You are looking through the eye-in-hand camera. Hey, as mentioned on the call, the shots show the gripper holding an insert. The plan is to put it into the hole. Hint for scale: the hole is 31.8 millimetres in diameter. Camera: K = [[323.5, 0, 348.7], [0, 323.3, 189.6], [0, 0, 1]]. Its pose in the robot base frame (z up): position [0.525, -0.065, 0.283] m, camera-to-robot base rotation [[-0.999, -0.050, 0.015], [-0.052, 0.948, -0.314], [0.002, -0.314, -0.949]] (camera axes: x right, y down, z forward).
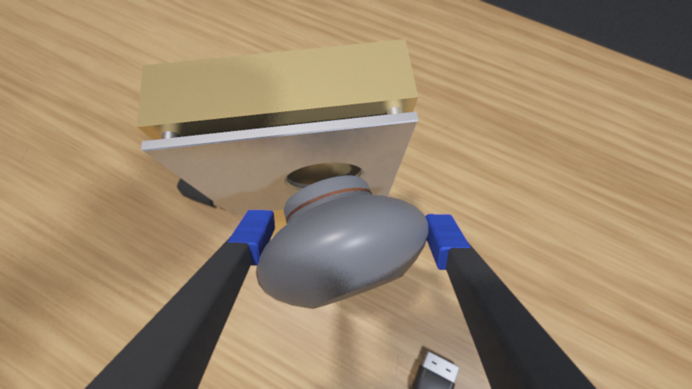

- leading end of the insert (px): (325, 196)
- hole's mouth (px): (325, 179)
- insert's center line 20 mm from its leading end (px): (343, 249)
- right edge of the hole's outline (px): (362, 175)
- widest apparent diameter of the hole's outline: 76 px
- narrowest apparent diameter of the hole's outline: 27 px
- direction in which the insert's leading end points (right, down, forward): [-0.33, -0.88, 0.34]
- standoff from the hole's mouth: 13.6 mm
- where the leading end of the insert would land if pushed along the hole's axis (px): (321, 161)
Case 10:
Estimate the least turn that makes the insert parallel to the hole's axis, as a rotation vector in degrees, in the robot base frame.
[-3, 0, -12]
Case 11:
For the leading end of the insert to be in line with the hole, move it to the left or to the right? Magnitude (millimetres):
0.5 mm right
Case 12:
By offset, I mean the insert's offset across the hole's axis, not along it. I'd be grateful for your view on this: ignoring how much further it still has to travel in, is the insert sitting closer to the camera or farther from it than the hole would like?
closer
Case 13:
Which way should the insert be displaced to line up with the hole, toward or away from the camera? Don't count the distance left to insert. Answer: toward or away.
away
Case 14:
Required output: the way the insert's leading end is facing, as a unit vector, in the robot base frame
[0.38, -0.93, -0.04]
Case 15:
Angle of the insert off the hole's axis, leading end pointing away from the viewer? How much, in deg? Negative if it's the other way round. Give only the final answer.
3.0
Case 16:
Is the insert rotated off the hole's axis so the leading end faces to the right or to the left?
left
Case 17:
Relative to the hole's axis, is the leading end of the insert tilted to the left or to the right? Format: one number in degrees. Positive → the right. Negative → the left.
-11.9
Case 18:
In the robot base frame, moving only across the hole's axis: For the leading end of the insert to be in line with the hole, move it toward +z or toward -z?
-z
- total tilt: 12.3°
